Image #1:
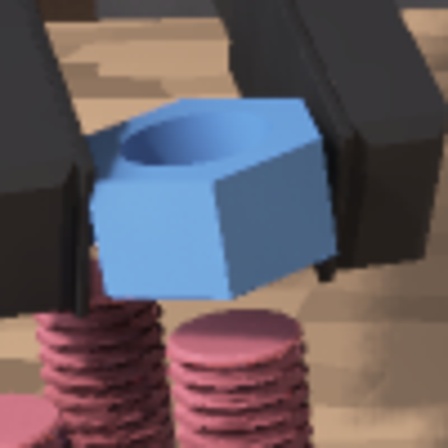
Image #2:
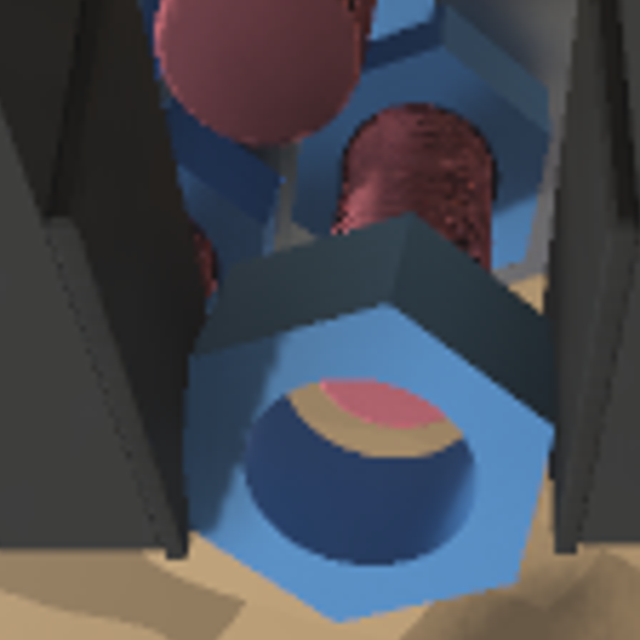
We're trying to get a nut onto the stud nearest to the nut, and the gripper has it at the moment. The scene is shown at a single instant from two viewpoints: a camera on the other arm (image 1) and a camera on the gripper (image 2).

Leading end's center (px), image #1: [214, 253]
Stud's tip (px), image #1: [234, 331]
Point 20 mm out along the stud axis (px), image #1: [217, 159]
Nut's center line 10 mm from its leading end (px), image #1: [200, 169]
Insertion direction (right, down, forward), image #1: [0.09, 0.90, 0.43]
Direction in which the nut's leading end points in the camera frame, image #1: [0.14, 0.87, 0.47]
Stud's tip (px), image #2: [398, 356]
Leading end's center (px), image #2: [385, 372]
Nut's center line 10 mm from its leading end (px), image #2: [367, 447]
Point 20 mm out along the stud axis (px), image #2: [382, 497]
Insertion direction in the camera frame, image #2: [-0.02, -0.55, 0.83]
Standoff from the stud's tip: 8.2 mm
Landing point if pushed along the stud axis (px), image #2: [392, 321]
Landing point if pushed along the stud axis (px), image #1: [222, 322]
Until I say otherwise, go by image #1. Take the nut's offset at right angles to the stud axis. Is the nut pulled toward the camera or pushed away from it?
pushed
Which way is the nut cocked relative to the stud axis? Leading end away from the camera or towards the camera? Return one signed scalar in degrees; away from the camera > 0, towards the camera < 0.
2
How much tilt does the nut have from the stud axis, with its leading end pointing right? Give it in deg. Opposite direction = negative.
3
